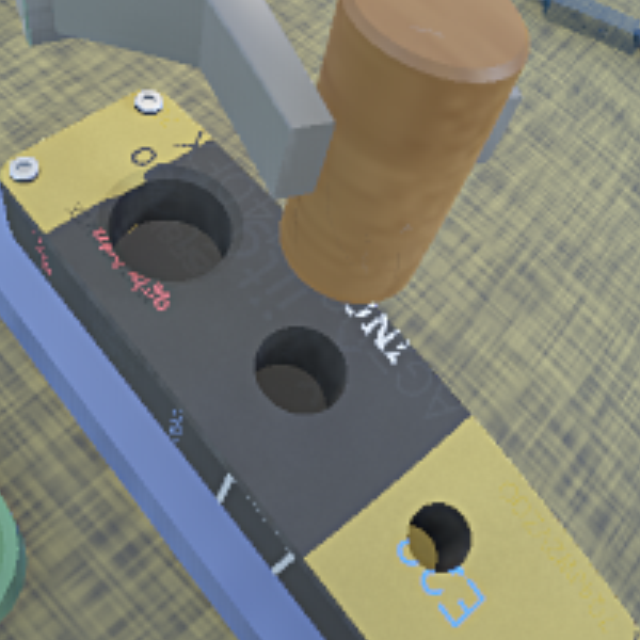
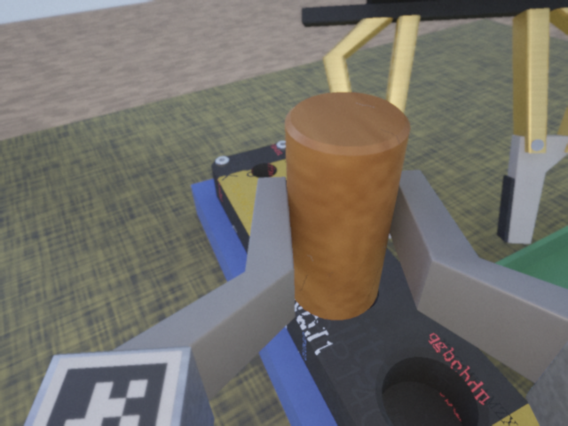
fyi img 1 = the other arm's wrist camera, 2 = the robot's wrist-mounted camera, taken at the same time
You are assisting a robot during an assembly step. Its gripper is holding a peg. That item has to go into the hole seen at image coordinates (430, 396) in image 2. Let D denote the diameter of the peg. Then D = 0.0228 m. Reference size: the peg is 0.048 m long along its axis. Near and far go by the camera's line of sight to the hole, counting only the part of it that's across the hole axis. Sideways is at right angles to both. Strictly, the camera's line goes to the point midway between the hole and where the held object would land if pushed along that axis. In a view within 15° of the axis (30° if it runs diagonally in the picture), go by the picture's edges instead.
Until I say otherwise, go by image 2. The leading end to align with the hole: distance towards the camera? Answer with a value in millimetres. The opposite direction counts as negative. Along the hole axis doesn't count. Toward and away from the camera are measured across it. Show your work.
Image 2: leading end at (333, 284), hole at (430, 396)
Image 1: leading end at (348, 244), hole at (170, 222)
Let g be the gap along the axis, d the offset away from image 2's camera, and s the offset to the right in image 2
s ≈ -29.2 mm
In image 2 it looks 11.7 mm out along the axis: 0.49 g + 0.84 d + 0.23 s = 11.7
In image 1 it looks -0.5 mm out along the axis: 0.57 g - 0.82 d + 0.05 s = -0.5
Solving: g = 18.1 mm, d = 11.4 mm
=> 11.4

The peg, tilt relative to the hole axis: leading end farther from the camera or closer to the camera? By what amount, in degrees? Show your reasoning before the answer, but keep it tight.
Leading end at (333, 284)
30 mm back along its center line: (340, 195)
If it were straight, that would be at (340, 194)
The difference has a component of 0.7 px closer to the camera
At about 3.02 px/mm, that's 0.7 / 3.02 = 0.2 mm
Its top leans asin(0.2 / 30) = 0° that way
=> 0°

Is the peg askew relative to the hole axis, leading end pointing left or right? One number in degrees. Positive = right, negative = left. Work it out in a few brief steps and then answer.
Leading end at (333, 284)
30 mm back along its center line: (340, 195)
If it were straight, that would be at (340, 194)
The difference has a component of 0.7 px right
At about 4.67 px/mm, that's 0.7 / 4.67 = 0.1 mm
Its top leans asin(0.1 / 30) = 0° that way
=> 0

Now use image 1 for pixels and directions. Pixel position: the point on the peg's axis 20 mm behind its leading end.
(381, 163)

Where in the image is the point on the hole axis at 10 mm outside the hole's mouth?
(173, 189)

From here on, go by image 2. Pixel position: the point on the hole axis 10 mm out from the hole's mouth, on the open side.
(439, 376)

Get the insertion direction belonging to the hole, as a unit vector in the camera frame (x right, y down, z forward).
[0.02, 0.77, 0.64]

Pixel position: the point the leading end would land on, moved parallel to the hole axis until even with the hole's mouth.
(330, 324)

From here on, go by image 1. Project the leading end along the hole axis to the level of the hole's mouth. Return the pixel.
(323, 300)
